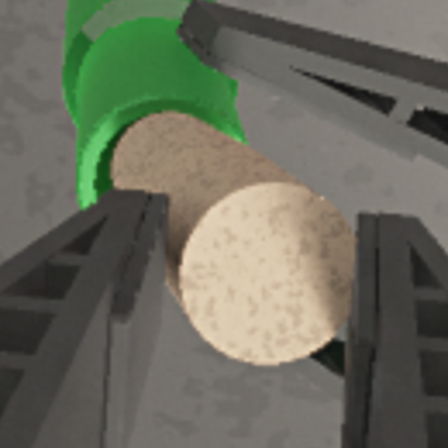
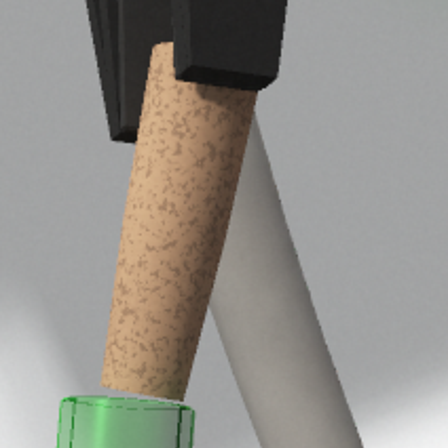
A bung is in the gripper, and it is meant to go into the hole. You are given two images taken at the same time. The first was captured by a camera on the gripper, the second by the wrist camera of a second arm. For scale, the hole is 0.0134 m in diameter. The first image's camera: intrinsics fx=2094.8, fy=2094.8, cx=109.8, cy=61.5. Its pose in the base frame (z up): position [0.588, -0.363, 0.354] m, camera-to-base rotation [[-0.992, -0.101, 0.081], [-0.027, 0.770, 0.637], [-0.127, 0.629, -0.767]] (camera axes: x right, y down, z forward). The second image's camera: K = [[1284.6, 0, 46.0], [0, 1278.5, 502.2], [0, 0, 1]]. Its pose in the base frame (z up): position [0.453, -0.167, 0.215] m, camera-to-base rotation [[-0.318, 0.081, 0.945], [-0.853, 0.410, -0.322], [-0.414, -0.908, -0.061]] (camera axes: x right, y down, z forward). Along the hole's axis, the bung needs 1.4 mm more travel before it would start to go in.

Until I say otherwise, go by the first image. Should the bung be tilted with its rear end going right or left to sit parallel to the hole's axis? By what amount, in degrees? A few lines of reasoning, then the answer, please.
Leading end at [168, 168]
30 mm back along its center line: [239, 241]
If it were straight, that would be at [182, 261]
The difference has a component of 56.9 px right
At about 12.91 px/mm, that's 56.9 / 12.91 = 4.4 mm
Its rear end leans asin(4.4 / 30) = 8° that way, so its leading end points left
Answer: left, 8 deg
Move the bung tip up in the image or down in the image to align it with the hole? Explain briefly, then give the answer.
Leading end at [168, 168], hole at [165, 182]
Gap along the axis ≈ 1.4 mm
Pushed straight in, it lands at [167, 164]
Its miss has a component of 18.0 px up in the image
Scale that way ≈ 10.54 px/mm
Offset = 18.0 / 10.54 = 1.7 mm
Answer: down
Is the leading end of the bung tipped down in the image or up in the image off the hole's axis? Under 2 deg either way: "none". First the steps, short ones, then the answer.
Leading end at [168, 168]
30 mm back along its center line: [239, 241]
If it were straight, that would be at [182, 261]
The difference has a component of 19.2 px up in the image
At about 12.46 px/mm, that's 19.2 / 12.46 = 1.5 mm
Its rear end leans asin(1.5 / 30) = 3° that way, so its leading end points down in the image
Answer: down
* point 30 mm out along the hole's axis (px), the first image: [179, 277]
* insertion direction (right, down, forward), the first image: [-0.01, -0.19, 0.98]
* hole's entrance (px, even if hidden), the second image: [127, 403]
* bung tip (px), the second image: [141, 393]
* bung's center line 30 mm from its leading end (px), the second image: [189, 149]
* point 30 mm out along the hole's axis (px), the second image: [147, 161]
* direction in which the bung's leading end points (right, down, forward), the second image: [-0.19, 0.98, 0.12]
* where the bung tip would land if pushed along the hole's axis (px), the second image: [140, 405]
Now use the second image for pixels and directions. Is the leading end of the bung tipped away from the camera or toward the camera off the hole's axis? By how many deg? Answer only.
away, 6 deg
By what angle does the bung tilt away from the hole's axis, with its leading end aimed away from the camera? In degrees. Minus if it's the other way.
6
